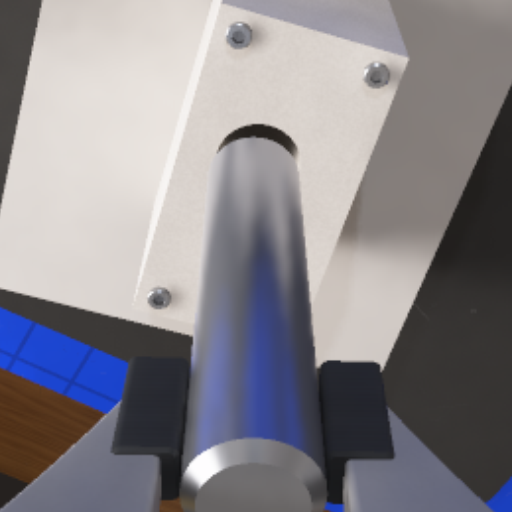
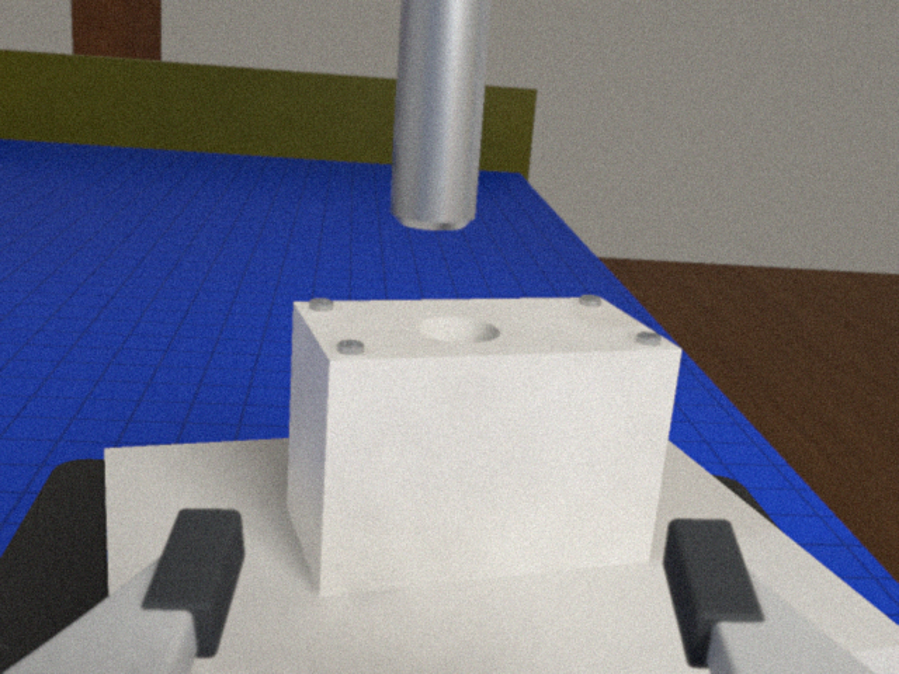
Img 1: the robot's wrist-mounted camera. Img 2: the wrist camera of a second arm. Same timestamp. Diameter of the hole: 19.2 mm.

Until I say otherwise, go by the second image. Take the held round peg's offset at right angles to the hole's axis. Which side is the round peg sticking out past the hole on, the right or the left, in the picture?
left

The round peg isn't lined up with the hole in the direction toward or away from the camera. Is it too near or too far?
Too near

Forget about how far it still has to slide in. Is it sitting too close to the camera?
Yes

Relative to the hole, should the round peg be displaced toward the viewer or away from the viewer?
Away from the viewer
